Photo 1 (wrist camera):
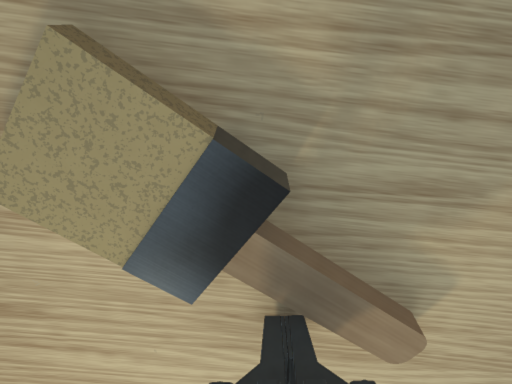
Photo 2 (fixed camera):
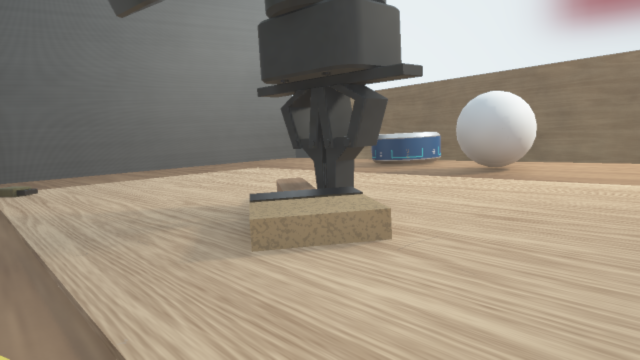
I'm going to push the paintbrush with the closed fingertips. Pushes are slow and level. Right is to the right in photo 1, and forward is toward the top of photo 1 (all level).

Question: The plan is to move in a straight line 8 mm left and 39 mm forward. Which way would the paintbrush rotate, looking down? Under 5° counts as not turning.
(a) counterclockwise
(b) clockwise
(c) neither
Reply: a

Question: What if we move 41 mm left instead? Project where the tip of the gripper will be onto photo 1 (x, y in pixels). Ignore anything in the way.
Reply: [178, 331]
